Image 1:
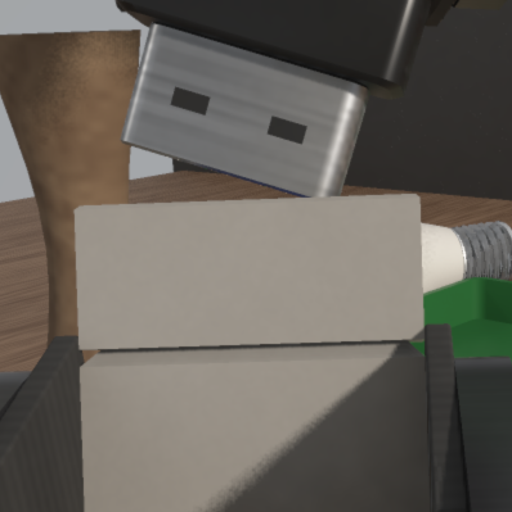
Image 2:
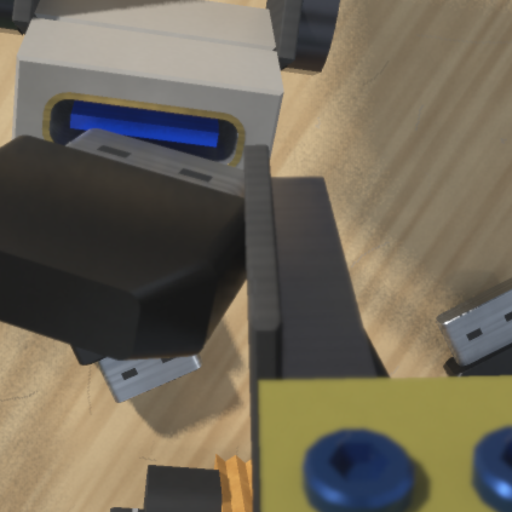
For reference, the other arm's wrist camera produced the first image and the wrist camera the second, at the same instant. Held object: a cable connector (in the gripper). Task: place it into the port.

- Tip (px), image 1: (229, 175)
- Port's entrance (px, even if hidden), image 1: (258, 210)
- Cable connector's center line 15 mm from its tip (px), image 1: (273, 17)
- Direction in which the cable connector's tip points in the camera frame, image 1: [-0.29, 0.95, 0.13]
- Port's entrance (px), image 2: (144, 133)
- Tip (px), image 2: (167, 172)
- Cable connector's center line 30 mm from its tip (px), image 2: (48, 285)
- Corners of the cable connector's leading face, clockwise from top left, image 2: (84, 123), (262, 174), (251, 223), (77, 171)
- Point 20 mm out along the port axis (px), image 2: (134, 226)
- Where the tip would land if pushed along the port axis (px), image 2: (168, 157)
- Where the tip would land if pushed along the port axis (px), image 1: (230, 215)
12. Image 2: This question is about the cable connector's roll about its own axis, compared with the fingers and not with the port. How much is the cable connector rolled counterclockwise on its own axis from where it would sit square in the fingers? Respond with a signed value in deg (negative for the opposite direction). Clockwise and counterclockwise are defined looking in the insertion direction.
-13
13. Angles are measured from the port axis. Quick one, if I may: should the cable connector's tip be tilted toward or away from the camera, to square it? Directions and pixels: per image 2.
Toward
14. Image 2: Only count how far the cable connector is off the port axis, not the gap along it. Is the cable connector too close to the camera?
No.
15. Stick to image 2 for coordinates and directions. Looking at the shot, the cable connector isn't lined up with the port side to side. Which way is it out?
Right
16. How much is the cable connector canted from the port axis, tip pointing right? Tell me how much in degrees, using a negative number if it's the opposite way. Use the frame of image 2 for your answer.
18
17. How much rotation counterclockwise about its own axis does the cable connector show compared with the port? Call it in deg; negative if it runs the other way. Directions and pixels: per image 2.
-1
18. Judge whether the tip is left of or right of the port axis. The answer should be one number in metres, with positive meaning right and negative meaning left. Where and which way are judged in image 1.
-0.003
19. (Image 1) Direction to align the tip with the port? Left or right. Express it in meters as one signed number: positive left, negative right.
-0.003
